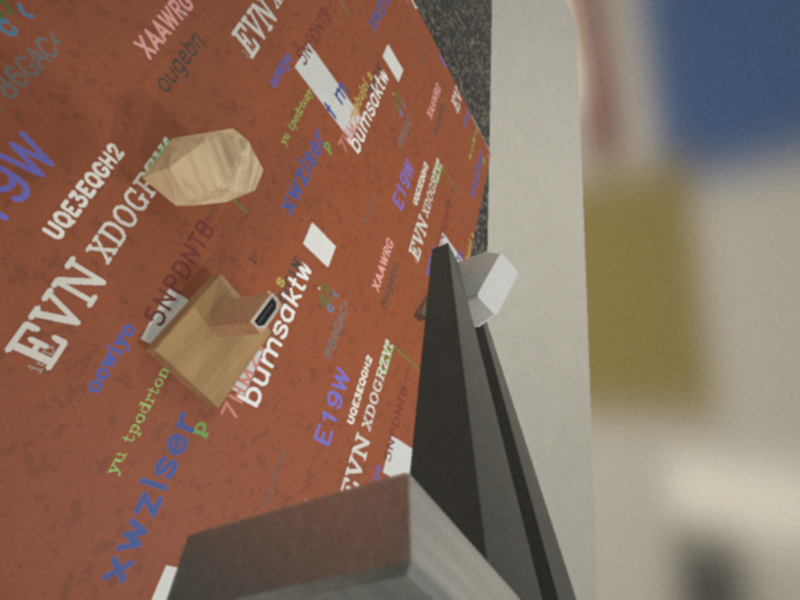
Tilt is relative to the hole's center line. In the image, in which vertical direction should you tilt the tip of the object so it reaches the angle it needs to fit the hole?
Up

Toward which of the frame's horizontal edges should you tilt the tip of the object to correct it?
Toward the top edge

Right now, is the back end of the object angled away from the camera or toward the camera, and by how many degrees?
Toward the camera, 22 degrees

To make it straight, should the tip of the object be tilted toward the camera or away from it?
The tip should be tilted 22° toward the camera.

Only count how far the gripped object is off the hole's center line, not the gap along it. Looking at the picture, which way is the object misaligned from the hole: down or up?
Down

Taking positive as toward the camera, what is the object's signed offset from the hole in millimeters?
+4.1 mm

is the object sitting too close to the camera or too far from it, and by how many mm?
too close to the camera, 4.1 mm
